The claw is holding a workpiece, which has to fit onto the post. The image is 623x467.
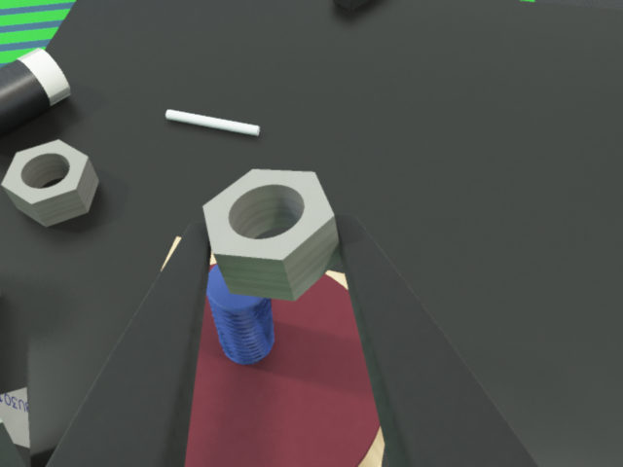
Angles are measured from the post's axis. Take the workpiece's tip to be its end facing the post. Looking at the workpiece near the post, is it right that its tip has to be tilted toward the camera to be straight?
No

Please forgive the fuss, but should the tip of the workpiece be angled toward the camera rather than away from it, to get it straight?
No

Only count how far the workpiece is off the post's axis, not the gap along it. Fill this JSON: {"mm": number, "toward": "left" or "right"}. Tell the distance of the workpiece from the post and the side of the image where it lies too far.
{"mm": 13.0, "toward": "right"}

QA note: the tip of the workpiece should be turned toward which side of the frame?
Left

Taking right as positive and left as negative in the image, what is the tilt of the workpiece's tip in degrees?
9°
